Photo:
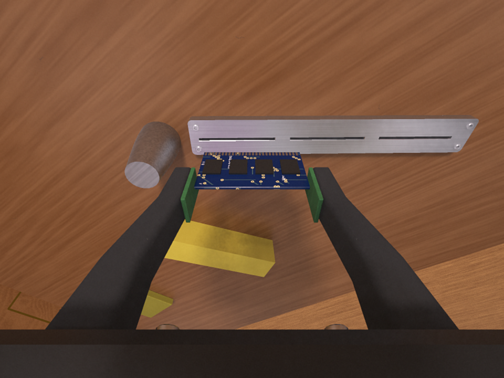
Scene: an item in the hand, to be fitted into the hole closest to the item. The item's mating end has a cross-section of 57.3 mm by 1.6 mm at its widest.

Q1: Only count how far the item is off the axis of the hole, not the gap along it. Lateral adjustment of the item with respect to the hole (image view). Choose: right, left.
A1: Left
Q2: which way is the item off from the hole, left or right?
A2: right
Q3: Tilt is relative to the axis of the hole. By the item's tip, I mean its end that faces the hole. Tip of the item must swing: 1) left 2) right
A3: 1
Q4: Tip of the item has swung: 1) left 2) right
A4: 2
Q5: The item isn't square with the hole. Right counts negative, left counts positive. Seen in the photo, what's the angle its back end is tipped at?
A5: 2°
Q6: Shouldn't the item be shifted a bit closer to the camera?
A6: No
